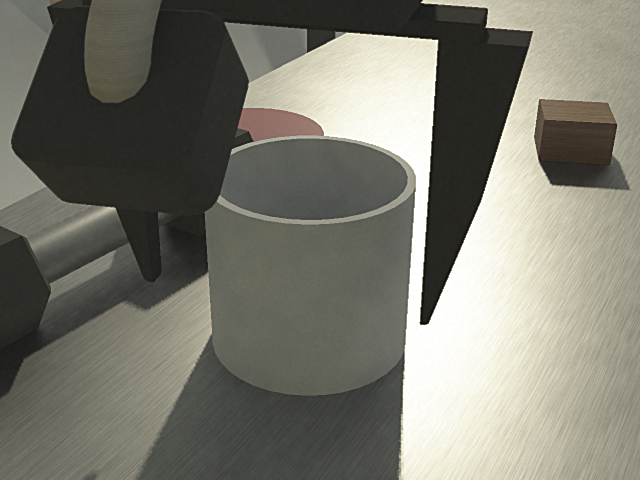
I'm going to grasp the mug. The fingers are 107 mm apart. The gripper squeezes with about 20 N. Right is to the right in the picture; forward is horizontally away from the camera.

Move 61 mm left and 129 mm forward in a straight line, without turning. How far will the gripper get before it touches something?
About 22 mm
